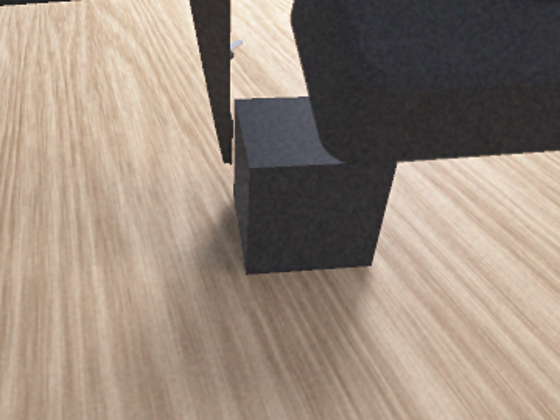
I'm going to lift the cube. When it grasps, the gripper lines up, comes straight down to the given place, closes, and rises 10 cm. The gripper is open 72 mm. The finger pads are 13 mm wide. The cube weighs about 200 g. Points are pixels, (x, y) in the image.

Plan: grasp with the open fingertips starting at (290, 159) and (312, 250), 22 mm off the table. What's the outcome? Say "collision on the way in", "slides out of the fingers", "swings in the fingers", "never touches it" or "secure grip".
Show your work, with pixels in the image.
Way in: clear.
The fingers overlap it by 39 mm from their tips.
Width at the pads: 61 mm
Once gripped, the pads press on it head-on.
Weight: about 200 g
Center of mass: (301, 181), 1 mm horizontally from the middle of where it's gripped
The pads can hold that.
Answer: secure grip
